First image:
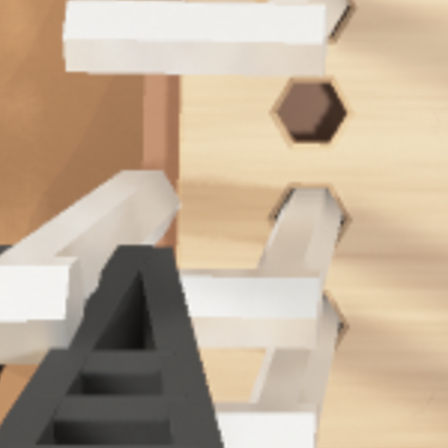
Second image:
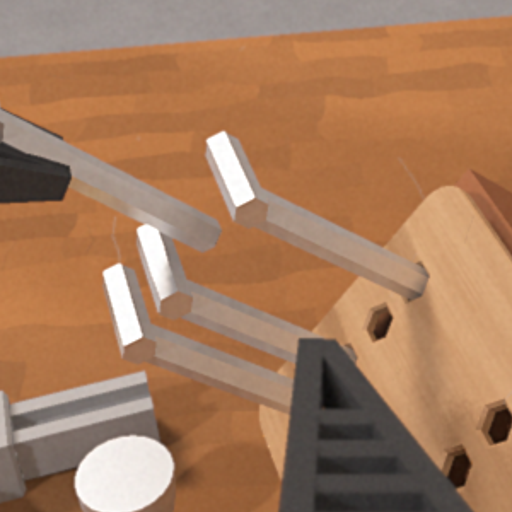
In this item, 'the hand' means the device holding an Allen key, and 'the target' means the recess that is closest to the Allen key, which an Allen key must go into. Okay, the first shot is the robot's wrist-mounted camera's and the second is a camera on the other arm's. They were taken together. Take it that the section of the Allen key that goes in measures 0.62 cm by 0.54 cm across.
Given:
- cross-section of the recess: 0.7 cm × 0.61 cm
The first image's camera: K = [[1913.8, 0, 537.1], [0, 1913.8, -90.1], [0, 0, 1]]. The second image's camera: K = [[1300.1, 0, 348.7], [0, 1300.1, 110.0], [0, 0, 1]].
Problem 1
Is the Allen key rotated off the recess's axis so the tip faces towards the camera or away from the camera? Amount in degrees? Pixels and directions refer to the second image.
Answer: 1° away
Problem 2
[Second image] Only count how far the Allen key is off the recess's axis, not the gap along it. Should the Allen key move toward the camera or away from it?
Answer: toward
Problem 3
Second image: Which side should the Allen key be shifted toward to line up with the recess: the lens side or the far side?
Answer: the lens side
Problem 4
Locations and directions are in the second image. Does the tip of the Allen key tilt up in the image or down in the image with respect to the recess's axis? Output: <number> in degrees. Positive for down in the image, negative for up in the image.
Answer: 2
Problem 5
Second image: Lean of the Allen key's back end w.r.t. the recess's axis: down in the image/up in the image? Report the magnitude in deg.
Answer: 2° up
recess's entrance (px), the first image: (311, 113)
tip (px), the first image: (143, 203)
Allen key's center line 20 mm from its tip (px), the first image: (100, 240)
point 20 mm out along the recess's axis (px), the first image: (298, 141)
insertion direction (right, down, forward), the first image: [-0.06, -0.01, 1.00]
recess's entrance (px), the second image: (377, 323)
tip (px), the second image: (211, 237)
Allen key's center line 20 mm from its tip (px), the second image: (120, 191)
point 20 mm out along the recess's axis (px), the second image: (295, 286)
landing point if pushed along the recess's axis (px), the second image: (345, 297)
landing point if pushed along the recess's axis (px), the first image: (192, 148)
